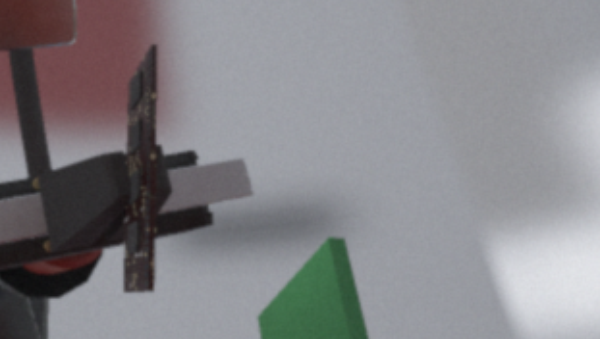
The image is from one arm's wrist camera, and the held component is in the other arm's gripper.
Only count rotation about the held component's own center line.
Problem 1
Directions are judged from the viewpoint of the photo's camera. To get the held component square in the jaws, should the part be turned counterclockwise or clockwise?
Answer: counterclockwise
